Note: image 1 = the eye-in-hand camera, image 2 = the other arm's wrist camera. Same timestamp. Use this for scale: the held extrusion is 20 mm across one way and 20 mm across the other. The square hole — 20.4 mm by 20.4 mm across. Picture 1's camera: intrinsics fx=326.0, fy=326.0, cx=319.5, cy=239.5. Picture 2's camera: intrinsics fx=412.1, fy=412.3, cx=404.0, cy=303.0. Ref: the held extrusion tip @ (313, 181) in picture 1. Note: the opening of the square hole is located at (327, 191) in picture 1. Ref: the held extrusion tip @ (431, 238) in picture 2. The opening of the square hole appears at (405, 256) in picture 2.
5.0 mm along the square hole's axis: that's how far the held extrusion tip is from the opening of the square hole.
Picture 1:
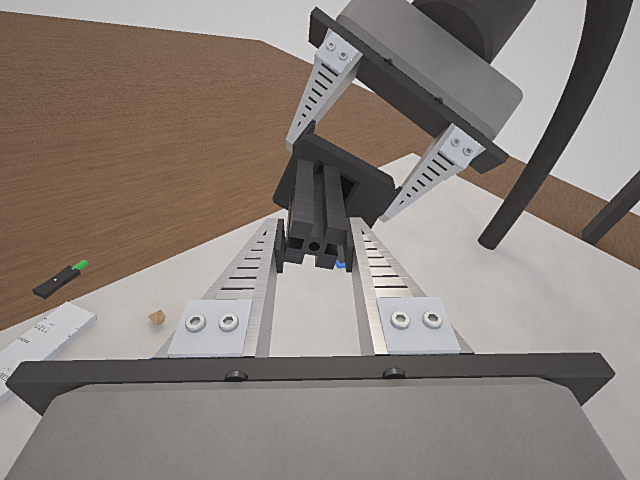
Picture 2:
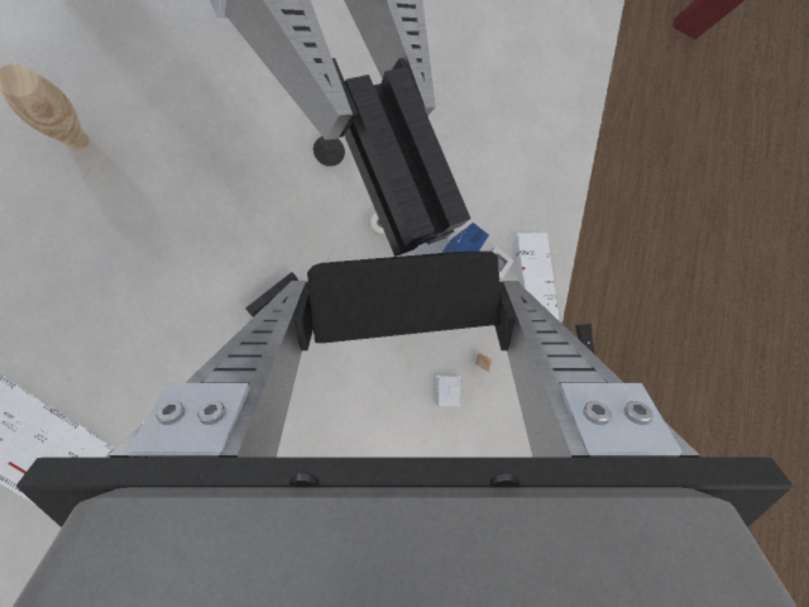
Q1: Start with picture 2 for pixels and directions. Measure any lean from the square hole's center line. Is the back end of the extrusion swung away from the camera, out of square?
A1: Yes

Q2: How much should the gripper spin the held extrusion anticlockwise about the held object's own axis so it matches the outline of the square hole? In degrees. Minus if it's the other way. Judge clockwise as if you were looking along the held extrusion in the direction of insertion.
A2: -12

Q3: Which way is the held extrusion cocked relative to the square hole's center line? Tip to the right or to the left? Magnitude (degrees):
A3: Right, 18 deg

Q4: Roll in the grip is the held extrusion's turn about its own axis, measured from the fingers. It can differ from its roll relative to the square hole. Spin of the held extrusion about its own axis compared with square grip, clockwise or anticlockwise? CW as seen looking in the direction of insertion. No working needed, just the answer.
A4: Clockwise

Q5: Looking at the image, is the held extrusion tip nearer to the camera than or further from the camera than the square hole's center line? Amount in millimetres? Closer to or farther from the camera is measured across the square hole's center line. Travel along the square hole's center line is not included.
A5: Nearer, 0.9 mm

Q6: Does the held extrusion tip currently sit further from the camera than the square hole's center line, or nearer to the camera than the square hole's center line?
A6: Nearer
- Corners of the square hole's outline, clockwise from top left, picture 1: (319, 164), (355, 183), (335, 217), (301, 199)
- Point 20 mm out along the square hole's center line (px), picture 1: (321, 201)
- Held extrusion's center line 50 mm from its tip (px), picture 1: (314, 246)
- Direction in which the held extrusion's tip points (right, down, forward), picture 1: [-0.02, -0.62, 0.78]
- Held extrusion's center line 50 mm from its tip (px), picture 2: (370, 94)
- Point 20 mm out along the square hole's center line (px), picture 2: (400, 192)
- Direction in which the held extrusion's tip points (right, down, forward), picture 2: [0.38, 0.92, -0.03]
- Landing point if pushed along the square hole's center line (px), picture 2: (432, 254)
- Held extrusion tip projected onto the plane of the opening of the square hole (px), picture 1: (315, 179)

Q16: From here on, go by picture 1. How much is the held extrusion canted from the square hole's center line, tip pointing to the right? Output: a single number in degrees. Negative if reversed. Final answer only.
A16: -10

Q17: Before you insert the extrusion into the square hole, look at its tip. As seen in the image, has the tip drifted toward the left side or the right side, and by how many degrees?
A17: The left side, 10 degrees
